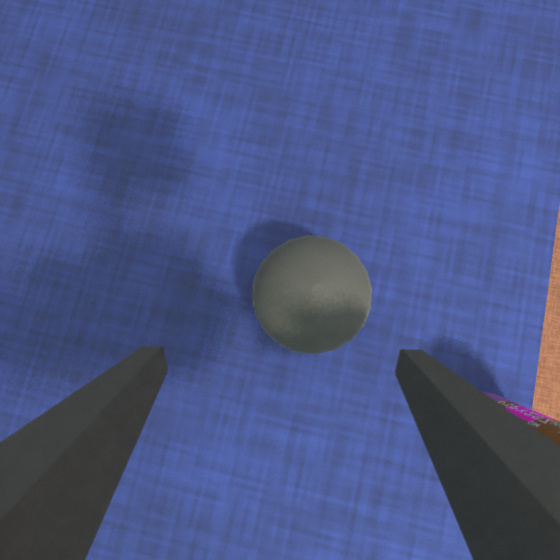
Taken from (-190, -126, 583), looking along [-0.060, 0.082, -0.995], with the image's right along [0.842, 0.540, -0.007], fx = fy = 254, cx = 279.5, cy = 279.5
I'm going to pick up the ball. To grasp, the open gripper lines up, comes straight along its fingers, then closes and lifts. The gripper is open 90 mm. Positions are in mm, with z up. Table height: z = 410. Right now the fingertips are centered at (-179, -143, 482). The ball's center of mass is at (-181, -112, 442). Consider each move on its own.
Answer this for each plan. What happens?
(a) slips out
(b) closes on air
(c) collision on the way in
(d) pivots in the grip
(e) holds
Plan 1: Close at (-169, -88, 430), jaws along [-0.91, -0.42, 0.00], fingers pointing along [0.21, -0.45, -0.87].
c
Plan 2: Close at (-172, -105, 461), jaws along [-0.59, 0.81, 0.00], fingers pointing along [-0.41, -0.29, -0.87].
a
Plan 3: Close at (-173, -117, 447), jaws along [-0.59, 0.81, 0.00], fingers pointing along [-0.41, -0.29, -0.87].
e
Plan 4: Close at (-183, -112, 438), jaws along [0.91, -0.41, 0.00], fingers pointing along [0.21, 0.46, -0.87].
e
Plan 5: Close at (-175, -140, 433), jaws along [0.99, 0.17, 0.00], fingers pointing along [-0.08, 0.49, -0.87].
a
